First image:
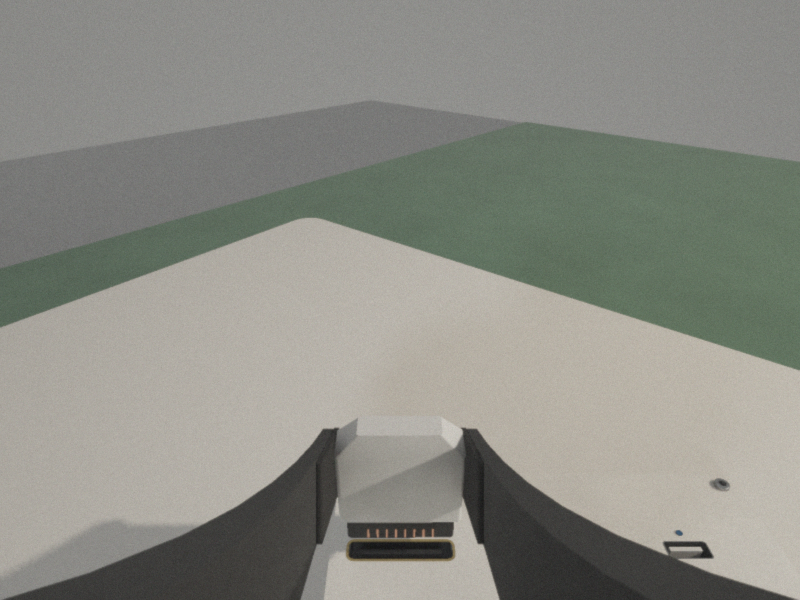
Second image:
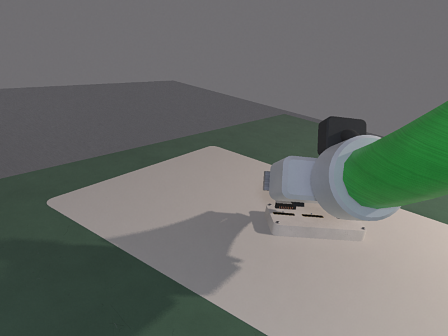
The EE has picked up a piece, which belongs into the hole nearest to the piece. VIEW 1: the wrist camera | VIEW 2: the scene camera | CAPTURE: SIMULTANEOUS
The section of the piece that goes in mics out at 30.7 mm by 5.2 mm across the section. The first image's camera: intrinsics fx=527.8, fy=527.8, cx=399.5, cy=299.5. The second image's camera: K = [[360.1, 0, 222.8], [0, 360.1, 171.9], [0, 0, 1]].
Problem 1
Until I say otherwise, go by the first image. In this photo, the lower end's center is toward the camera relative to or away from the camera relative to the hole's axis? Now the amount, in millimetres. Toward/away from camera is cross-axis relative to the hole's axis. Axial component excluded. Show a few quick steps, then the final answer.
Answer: The first image: lower end at (400, 530), hole at (400, 550)
The second image: lower end at (285, 208), hole at (283, 213)
Let g be the gap along the axis, d the offset away from the first image's camera, and s the offset to the right in the first image
s ≈ 0.0 mm
In the first image it looks 5.1 mm out along the axis: 0.58 g + 0.81 d = 5.1
In the second image it looks 8.0 mm out along the axis: 0.89 g + 0.42 d + 0.15 s = 8.0
Solving: g = 9.1 mm, d = -0.2 mm
=> 0.2 mm toward

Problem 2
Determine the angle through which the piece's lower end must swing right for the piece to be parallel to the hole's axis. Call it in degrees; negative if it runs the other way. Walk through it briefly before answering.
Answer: Lower end at (400, 530)
30 mm back along its center line: (399, 456)
If it were straight, that would be at (400, 455)
The difference has a component of 0.8 px left
At about 3.78 px/mm, that's 0.8 / 3.78 = 0.2 mm
Its rear end leans asin(0.2 / 30) = 0° that way
=> 0
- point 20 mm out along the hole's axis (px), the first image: (400, 504)
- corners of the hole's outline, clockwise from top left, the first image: (349, 541), (451, 541), (453, 558), (347, 558)
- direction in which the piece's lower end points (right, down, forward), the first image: [0.01, 0.87, 0.49]
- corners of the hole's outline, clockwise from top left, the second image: (272, 212), (293, 213), (294, 215), (273, 214)
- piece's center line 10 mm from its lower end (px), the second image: (286, 202)
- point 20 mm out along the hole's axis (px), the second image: (286, 201)
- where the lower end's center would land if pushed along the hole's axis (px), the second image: (283, 213)
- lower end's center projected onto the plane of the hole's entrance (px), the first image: (400, 550)
